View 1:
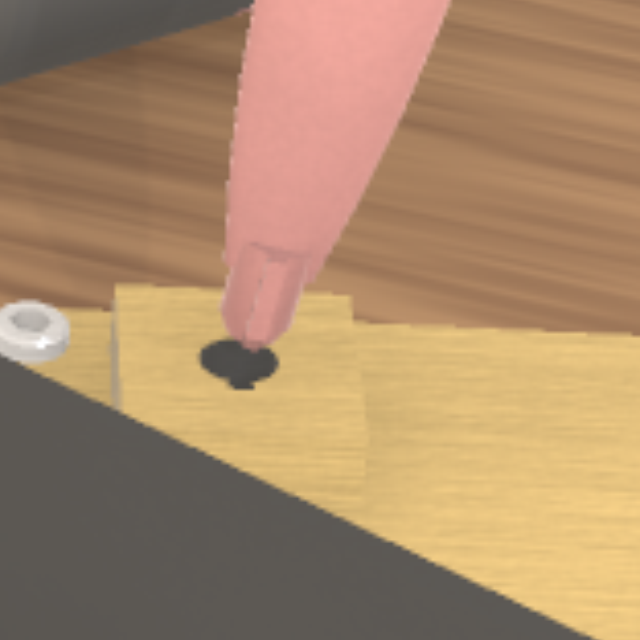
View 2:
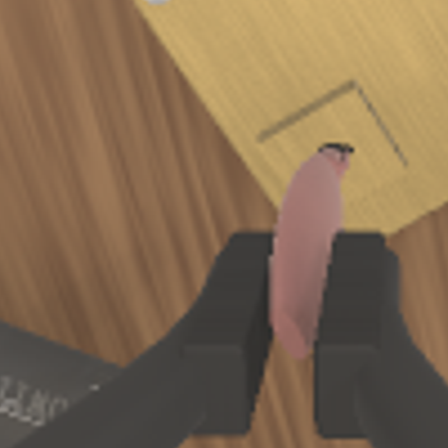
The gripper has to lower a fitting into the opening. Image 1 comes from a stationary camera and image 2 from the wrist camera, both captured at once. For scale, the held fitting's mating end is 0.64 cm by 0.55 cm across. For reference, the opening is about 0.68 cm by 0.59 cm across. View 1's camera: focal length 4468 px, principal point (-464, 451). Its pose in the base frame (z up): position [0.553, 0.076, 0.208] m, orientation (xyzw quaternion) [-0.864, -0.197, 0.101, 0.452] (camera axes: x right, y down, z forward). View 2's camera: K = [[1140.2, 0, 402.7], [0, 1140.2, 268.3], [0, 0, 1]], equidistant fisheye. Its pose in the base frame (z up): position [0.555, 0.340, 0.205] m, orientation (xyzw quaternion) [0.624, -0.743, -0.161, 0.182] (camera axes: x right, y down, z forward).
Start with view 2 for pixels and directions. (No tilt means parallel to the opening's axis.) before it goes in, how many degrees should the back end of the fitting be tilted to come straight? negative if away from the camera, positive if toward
-8°
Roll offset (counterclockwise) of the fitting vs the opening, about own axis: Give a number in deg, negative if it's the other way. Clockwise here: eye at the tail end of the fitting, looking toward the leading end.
-4
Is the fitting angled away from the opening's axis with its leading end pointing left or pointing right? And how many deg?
Right, 4 degrees
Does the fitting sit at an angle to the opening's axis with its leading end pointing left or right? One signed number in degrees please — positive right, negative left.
4
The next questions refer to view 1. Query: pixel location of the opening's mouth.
(238, 360)
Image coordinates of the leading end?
(250, 330)
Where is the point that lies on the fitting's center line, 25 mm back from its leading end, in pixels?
(336, 45)
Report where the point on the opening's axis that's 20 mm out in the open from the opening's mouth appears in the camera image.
(264, 130)
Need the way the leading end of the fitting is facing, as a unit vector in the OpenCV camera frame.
[-0.15, 0.80, 0.58]
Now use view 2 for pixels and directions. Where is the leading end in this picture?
(329, 161)
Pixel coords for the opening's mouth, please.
(332, 158)
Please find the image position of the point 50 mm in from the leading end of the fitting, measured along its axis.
(305, 261)
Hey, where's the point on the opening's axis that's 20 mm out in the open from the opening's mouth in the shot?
(334, 206)
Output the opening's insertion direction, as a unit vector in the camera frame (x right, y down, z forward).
[-0.07, -0.47, 0.88]
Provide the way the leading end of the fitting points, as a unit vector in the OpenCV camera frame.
[0.00, -0.35, 0.94]
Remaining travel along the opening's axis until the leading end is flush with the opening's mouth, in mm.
3 mm
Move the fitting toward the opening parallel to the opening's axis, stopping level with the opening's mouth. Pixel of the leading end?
(329, 155)
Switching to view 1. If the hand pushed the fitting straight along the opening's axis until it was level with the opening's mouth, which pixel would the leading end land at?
(247, 359)
